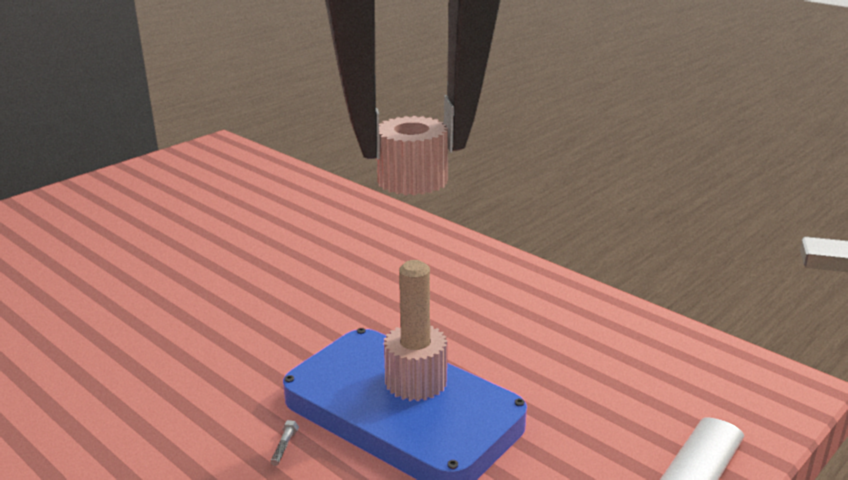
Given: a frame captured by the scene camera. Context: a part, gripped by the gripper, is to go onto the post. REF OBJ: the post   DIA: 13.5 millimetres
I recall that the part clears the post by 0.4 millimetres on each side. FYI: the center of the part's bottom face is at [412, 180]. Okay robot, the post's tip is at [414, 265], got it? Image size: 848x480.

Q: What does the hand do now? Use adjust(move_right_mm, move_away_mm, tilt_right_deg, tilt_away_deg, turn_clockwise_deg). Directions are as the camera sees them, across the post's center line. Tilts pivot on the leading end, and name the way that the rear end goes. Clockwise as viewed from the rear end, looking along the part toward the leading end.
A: adjust(0.0, 0.0, 0, 0, 0)
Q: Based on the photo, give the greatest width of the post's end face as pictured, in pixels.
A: 22
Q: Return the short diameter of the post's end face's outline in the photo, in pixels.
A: 11
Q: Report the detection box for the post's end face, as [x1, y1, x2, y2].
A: [403, 259, 425, 270]
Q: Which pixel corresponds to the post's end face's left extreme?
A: [403, 265]
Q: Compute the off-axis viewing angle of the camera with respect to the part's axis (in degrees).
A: 66
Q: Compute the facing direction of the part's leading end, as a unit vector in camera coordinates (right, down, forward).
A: [0.01, 0.89, 0.46]
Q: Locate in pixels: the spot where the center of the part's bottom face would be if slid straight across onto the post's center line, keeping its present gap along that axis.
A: [412, 180]
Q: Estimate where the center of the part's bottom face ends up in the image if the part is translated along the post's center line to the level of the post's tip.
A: [414, 265]
